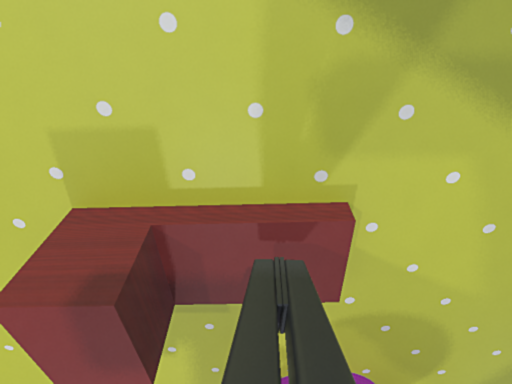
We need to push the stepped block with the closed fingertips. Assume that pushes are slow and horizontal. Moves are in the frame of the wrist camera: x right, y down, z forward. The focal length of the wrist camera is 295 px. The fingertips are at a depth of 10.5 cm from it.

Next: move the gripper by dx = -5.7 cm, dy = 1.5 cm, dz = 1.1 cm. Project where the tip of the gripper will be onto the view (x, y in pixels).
(129, 303)

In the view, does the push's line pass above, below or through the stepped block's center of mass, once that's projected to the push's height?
Through it

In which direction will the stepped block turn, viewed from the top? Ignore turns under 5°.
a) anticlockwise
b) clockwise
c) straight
c

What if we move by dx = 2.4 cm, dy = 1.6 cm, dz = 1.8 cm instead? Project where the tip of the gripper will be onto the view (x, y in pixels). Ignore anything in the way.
(333, 298)

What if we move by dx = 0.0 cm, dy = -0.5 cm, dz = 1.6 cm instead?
(274, 247)
